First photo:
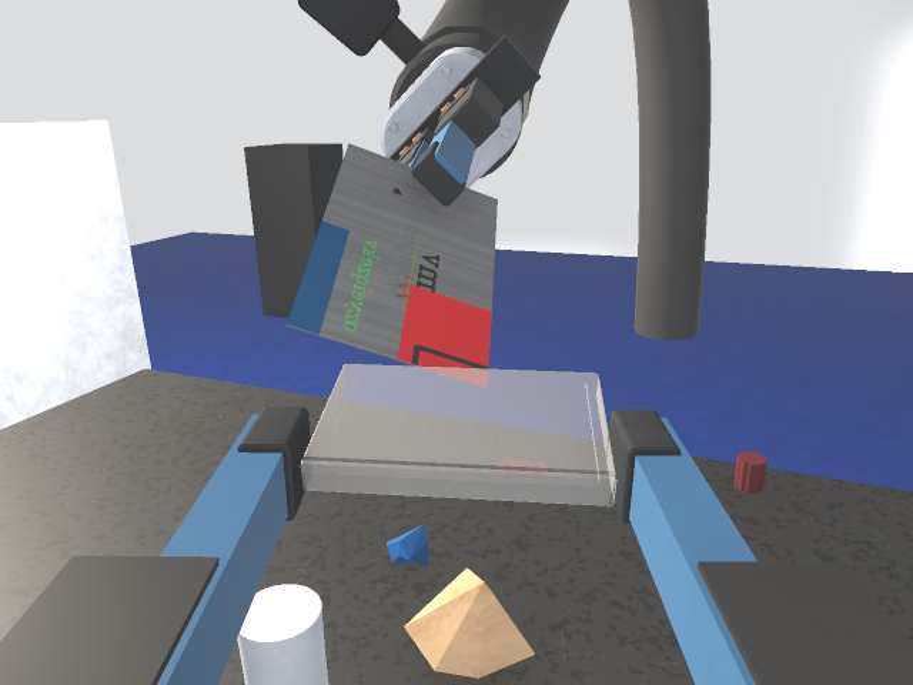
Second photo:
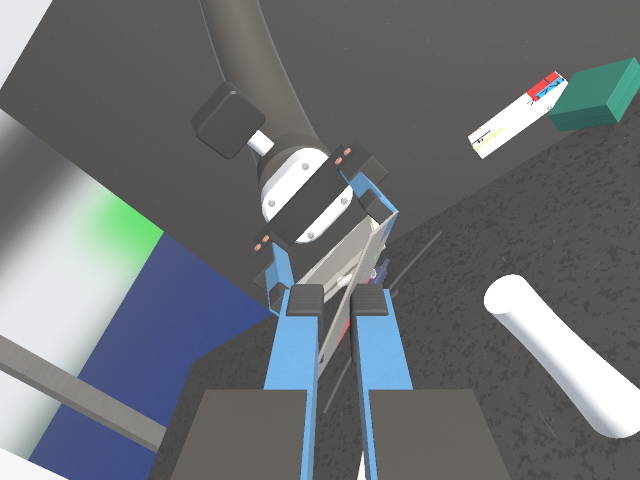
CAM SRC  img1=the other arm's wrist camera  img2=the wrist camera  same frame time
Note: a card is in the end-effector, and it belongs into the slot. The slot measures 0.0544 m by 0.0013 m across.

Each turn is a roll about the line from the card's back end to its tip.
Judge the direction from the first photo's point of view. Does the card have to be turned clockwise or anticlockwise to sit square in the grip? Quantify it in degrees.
23 degrees clockwise
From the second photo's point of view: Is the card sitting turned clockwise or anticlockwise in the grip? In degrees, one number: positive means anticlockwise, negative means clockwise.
-23
